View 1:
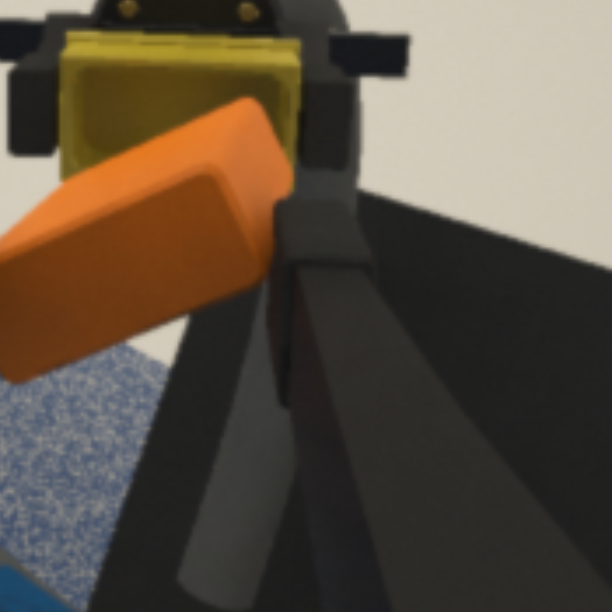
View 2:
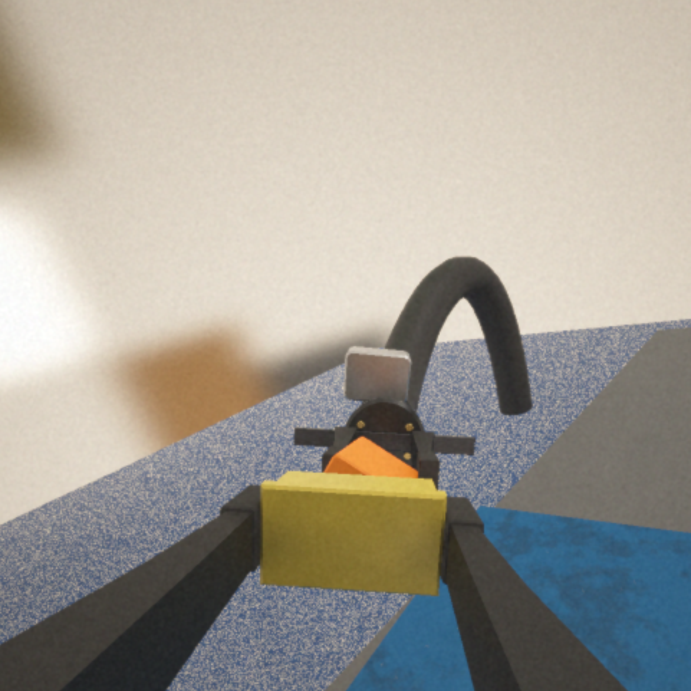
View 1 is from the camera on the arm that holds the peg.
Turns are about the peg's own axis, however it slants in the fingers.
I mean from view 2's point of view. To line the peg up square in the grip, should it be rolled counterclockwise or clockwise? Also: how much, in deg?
counterclockwise, 28 degrees
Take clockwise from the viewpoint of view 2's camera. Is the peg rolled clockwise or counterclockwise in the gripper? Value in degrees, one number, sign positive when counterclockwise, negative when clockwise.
-28
